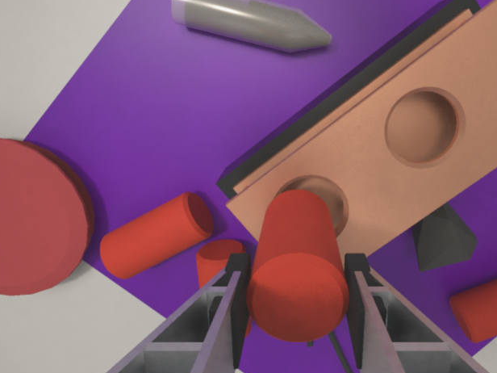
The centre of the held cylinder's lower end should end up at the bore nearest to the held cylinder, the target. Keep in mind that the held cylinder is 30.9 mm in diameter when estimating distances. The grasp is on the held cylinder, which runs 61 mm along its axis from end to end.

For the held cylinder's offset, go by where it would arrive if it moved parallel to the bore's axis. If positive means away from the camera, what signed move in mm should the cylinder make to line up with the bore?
-2.3 mm

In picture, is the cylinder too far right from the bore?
No

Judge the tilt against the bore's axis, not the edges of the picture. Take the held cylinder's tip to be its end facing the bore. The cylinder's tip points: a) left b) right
b

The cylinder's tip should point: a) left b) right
a
